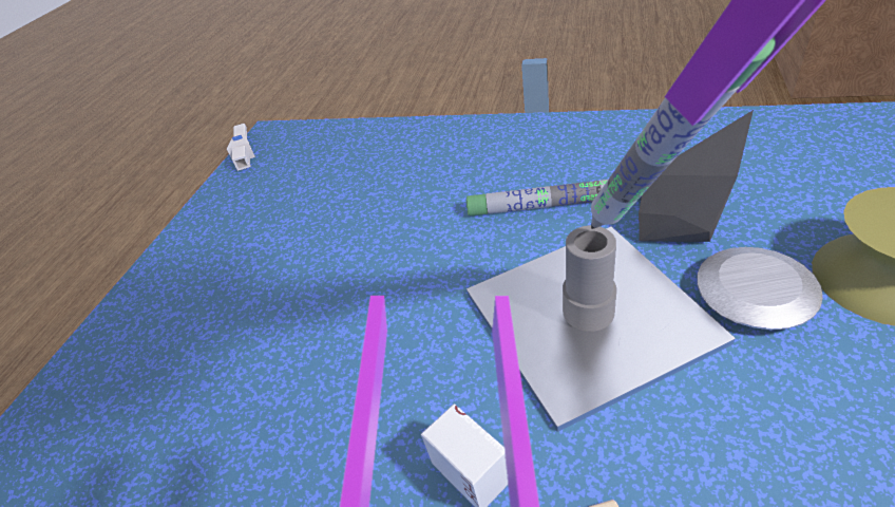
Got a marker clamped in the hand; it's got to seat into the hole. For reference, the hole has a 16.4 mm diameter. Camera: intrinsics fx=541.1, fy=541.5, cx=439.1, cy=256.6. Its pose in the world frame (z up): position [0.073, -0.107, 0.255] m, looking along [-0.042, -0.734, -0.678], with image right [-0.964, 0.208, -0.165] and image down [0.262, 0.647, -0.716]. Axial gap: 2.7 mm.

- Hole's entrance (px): (590, 241)
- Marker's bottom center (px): (592, 227)
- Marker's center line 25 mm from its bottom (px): (606, 210)
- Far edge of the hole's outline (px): (591, 230)
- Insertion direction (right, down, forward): [0.17, 0.72, 0.68]
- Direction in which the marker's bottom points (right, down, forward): [0.01, 0.28, 0.96]
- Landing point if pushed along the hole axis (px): (592, 231)
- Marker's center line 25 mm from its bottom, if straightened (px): (593, 189)
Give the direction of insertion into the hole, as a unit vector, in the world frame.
[0.00, 0.00, -1.00]
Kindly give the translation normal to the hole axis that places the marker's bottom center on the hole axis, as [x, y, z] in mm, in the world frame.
[3.5, 6.4, 0.0]
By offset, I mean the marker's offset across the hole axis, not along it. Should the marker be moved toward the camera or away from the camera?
toward the camera
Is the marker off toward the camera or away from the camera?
away from the camera
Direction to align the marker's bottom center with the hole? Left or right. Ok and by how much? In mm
0.5 mm left
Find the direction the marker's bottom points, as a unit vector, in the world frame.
[0.02, -0.52, -0.85]
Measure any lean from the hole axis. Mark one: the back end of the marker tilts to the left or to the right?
right
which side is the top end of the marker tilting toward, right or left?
right
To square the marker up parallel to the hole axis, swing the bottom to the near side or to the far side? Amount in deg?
29° to the near side
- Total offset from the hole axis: 7.3 mm
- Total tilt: 32°
